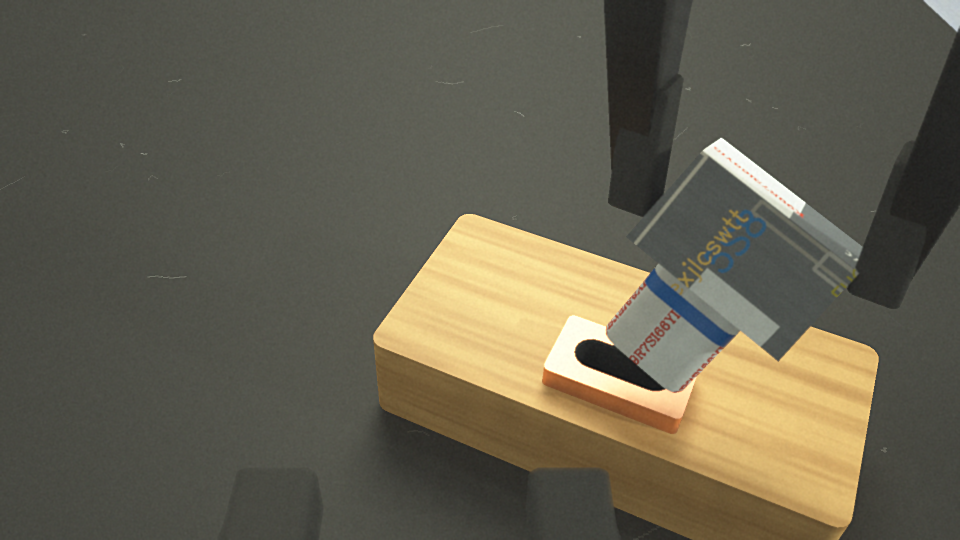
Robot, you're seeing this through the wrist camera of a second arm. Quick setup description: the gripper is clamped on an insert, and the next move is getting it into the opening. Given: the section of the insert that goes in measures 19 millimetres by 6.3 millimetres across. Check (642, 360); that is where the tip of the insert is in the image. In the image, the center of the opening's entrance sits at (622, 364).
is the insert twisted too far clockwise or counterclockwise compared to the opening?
clockwise
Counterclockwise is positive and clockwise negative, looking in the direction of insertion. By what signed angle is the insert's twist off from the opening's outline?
-8.7°
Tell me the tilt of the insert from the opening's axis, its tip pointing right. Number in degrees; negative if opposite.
-23.8
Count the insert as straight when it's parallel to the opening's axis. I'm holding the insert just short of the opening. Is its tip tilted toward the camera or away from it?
Toward the camera.
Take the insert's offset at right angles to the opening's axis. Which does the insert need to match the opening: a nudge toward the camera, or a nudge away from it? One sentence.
It needs a nudge away from the camera.
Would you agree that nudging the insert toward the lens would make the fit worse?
Yes
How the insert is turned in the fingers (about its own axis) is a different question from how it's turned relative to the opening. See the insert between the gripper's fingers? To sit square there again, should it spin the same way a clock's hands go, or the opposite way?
It should spin the same way as a clock's hands, by 6.3°.
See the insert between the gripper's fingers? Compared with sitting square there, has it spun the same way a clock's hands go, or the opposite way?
It has spun the opposite way to a clock's hands, by 6.3°.
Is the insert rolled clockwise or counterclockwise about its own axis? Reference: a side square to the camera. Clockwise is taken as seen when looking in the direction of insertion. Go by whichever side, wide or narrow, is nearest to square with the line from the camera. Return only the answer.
Counterclockwise
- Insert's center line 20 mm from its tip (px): (707, 286)
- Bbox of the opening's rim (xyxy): [576, 341, 670, 388]
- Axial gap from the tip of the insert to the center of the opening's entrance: 8.2 mm
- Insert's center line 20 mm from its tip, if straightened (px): (661, 289)
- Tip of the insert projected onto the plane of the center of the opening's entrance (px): (635, 385)
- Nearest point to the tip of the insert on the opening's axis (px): (629, 338)
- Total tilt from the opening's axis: 31.0°
